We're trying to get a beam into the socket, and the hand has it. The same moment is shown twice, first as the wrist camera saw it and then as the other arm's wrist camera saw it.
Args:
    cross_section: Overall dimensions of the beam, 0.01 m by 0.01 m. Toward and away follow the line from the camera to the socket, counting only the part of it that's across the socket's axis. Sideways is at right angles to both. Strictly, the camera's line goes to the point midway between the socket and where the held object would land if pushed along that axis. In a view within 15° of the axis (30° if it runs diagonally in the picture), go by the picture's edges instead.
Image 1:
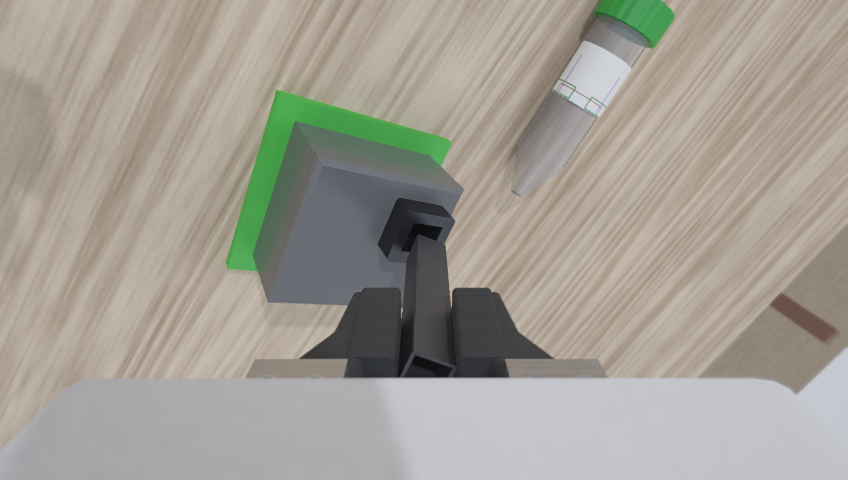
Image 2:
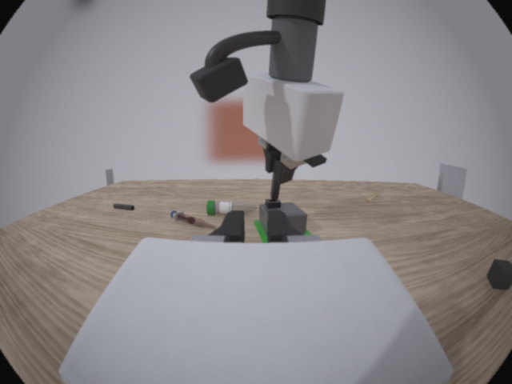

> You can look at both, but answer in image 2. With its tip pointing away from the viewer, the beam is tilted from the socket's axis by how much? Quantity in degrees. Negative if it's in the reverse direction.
29

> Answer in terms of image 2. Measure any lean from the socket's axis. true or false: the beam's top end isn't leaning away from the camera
true
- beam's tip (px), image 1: [426, 252]

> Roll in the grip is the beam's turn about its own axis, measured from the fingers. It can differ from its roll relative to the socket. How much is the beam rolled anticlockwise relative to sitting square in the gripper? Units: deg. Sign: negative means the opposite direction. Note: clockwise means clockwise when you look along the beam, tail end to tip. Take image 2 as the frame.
-23

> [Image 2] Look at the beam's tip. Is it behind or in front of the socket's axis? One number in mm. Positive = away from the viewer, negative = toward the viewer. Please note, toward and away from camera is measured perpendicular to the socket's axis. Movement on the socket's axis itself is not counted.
0.5
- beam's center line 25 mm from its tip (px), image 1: [426, 289]
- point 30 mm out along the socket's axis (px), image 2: [273, 179]
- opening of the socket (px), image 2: [272, 200]
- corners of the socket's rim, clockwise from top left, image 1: [414, 223], [441, 228], [428, 255], [401, 251]
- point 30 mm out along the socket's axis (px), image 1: [466, 297]
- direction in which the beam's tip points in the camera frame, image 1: [0.00, -0.38, 0.93]
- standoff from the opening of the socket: 4.9 mm

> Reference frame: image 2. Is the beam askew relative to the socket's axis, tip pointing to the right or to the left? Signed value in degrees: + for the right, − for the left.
-5

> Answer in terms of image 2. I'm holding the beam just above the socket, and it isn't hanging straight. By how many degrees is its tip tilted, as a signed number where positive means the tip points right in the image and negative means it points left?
-5°
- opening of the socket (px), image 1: [421, 240]
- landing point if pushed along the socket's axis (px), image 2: [274, 200]
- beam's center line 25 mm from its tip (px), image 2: [276, 183]
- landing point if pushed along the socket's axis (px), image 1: [419, 244]
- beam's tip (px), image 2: [274, 197]

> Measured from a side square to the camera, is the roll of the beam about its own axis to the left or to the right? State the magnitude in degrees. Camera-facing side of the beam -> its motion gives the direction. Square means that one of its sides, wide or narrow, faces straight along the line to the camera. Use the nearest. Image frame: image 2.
Unclear from this view: probably between 3° right and 69° right. A closer look or another angle would help.

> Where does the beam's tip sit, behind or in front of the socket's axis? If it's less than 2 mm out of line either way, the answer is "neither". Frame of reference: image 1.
neither

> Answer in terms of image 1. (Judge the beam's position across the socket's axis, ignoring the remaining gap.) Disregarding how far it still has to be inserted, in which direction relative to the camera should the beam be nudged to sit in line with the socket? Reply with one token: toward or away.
toward

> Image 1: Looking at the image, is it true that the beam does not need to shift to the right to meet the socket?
No

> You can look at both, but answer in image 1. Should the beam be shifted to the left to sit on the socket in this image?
No
